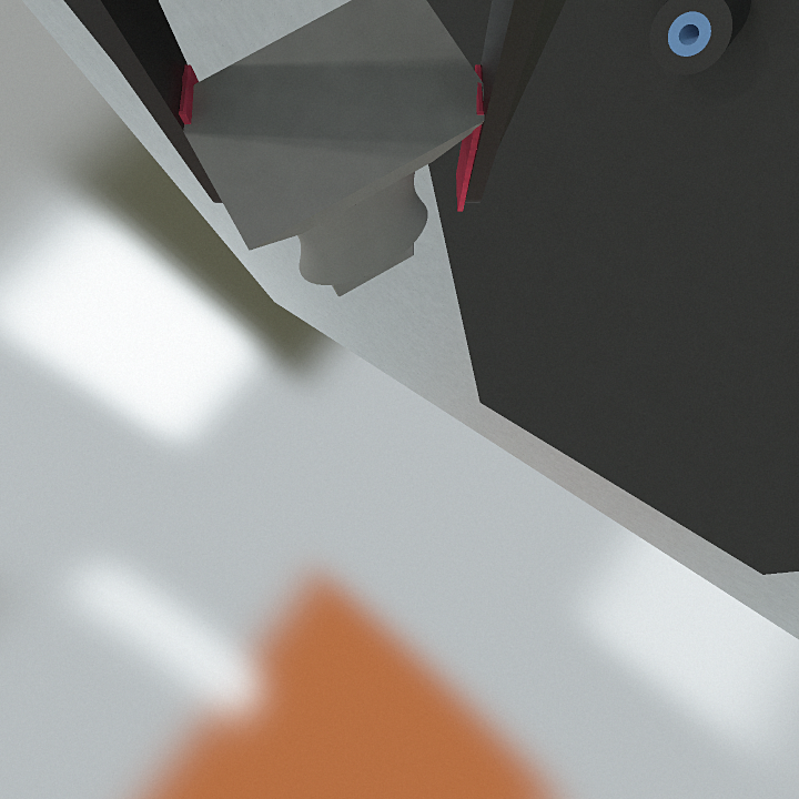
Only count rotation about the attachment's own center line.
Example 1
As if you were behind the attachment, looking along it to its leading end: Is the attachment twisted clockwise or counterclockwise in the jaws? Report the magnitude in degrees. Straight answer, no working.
30° counterclockwise
